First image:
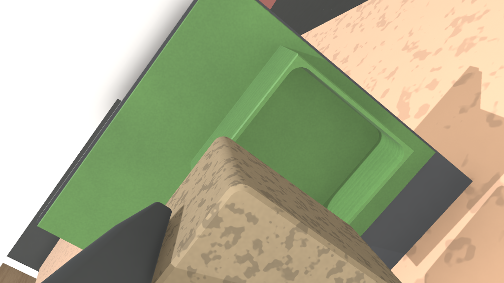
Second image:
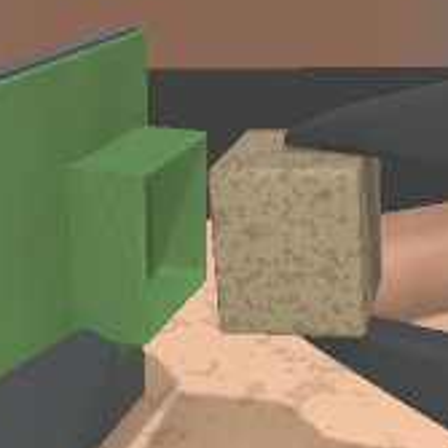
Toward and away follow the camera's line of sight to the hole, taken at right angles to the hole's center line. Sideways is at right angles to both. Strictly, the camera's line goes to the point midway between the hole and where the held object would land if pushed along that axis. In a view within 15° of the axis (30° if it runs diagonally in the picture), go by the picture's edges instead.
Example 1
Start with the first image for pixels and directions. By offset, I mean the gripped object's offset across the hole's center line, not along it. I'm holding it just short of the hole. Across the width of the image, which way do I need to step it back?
To the right.
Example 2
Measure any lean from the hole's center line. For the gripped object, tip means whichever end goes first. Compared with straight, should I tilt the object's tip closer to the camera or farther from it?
Closer to the camera.
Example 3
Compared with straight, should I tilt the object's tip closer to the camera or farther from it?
Closer to the camera.
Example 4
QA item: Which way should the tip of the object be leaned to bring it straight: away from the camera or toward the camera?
The tip should be leaned 6° toward the camera.
